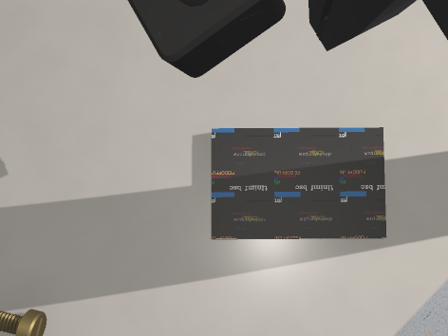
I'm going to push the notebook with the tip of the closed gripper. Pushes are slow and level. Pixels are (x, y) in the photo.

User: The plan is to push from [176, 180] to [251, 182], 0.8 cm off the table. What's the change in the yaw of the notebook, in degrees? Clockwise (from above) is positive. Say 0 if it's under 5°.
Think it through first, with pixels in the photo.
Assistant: In the photo, it goes mostly right.
The center of mass is at [297, 183].
The push's line passes through the center of mass.
Pushing right, through the center of mass, slides it with almost no turn.
Answer: 0
